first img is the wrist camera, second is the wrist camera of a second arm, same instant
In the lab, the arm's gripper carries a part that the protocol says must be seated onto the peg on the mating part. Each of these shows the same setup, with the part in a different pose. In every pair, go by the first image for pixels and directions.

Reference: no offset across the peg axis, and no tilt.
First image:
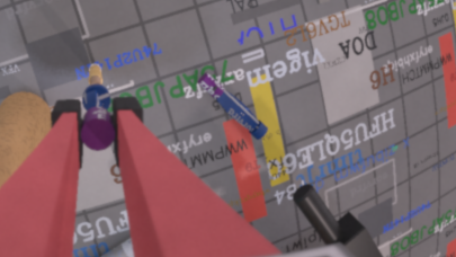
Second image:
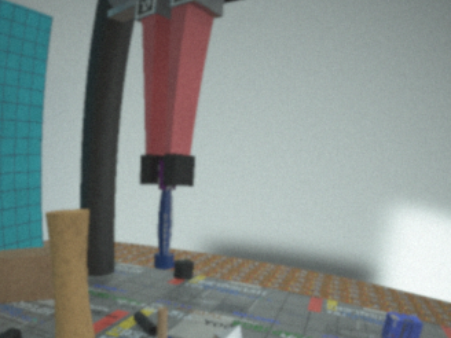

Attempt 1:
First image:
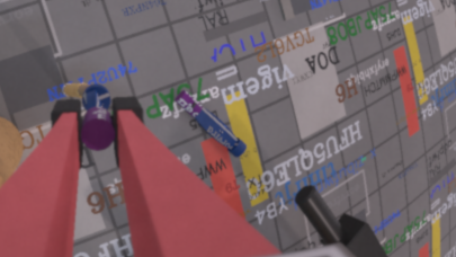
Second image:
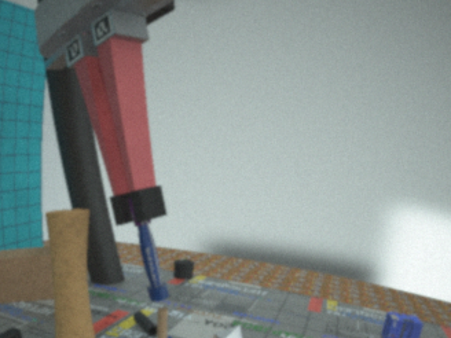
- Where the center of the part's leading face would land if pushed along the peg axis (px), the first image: [93, 97]
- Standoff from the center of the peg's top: 7.5 mm

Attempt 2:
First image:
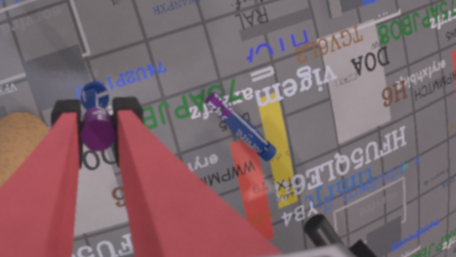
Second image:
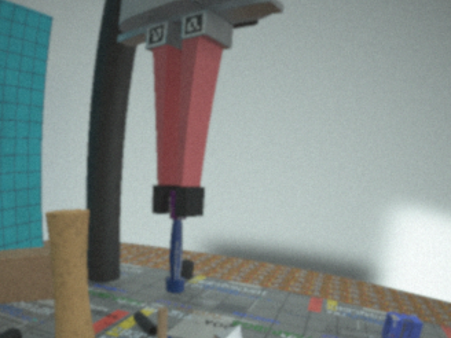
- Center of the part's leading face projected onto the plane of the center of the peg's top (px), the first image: [94, 91]
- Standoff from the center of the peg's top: 9.1 mm

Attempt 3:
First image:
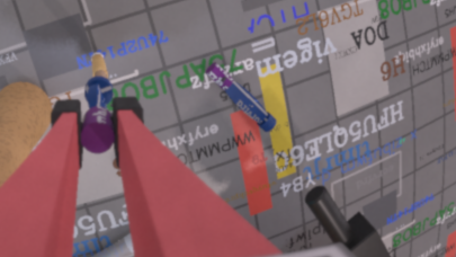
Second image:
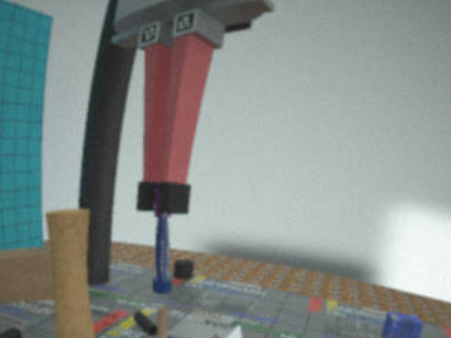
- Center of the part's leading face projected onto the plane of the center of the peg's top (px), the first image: [98, 84]
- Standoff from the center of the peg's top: 10.5 mm

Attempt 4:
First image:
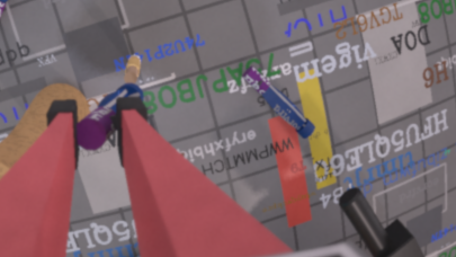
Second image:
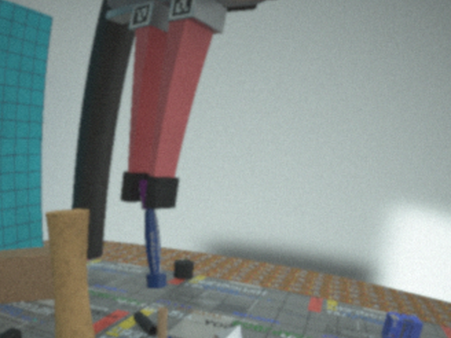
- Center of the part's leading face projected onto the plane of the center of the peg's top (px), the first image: [131, 90]
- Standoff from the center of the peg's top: 15.9 mm
